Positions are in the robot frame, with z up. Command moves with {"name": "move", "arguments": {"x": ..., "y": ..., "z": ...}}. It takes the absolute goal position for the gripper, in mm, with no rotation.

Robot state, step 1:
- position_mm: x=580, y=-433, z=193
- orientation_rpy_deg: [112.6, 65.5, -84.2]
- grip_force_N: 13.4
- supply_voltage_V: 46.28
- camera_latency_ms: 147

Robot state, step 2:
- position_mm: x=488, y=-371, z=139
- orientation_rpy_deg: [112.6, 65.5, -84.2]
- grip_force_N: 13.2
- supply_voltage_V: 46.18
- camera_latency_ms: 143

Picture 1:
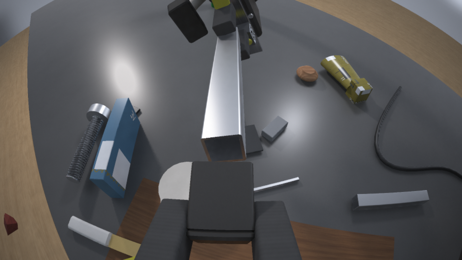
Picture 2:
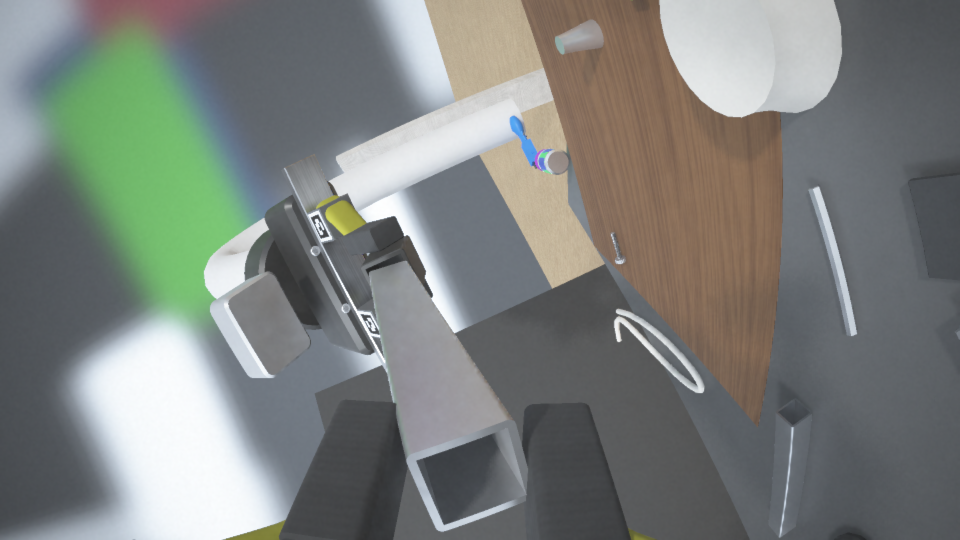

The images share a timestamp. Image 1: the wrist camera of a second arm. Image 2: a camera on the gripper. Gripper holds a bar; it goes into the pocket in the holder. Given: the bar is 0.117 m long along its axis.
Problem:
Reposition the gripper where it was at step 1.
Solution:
{"name": "move", "arguments": {"x": 580, "y": -433, "z": 193}}

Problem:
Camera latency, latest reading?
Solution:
143 ms

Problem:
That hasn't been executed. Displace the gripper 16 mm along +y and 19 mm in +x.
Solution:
{"name": "move", "arguments": {"x": 507, "y": -355, "z": 139}}
